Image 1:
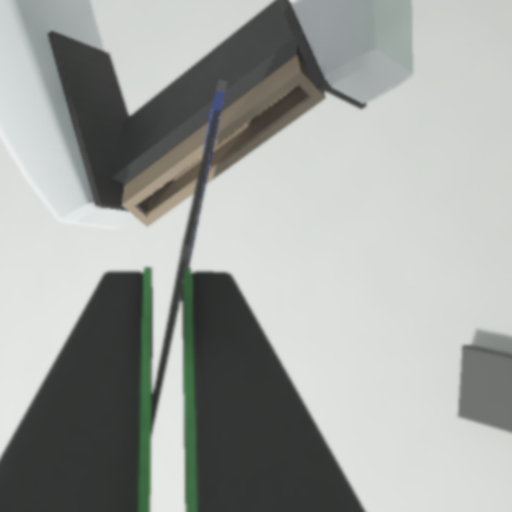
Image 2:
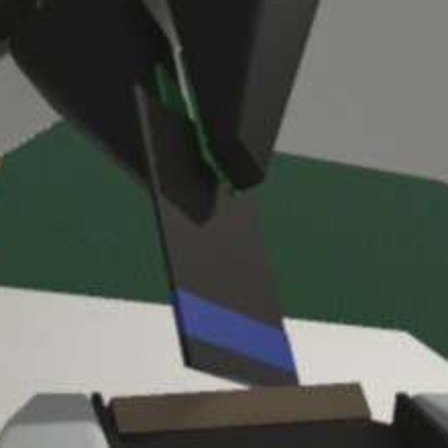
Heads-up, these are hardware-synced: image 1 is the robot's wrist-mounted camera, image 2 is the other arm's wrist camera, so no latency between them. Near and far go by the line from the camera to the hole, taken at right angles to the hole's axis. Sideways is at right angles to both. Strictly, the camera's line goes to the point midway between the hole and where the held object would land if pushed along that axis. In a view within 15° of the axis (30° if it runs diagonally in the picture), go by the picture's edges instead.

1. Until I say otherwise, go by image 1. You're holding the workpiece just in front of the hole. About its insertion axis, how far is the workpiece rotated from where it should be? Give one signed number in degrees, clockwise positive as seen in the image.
-38.7°
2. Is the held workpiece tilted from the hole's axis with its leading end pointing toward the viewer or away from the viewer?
away
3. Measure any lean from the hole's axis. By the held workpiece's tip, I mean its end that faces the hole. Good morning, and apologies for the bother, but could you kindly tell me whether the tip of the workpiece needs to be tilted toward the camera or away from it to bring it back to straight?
Toward
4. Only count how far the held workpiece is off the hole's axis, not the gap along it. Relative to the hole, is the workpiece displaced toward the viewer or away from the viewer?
Away from the viewer
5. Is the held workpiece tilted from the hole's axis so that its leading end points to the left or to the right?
right
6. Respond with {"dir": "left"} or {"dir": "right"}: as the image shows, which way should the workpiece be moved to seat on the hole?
{"dir": "right"}
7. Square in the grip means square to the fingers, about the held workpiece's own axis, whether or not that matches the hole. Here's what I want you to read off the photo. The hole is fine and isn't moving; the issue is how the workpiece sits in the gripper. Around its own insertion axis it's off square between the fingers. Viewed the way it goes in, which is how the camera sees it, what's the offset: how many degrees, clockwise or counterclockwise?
9.1 degrees clockwise
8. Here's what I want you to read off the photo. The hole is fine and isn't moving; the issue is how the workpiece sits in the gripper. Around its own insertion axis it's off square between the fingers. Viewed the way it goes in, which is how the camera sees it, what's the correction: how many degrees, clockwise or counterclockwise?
9.1 degrees counterclockwise
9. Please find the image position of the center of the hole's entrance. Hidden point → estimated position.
(219, 154)
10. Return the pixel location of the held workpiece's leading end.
(204, 174)
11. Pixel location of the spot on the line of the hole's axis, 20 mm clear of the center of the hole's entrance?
(222, 244)
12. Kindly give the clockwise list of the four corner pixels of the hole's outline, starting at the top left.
(136, 206), (298, 86), (309, 97), (147, 215)
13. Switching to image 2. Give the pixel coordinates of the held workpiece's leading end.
(248, 384)
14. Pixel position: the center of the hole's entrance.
(230, 398)
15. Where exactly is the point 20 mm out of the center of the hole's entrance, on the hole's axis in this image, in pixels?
(193, 270)
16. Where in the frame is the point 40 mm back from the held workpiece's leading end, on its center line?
(190, 124)
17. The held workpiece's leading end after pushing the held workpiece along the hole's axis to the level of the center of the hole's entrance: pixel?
(252, 398)
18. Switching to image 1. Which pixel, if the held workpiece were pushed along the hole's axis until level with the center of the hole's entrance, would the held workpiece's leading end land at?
(204, 166)
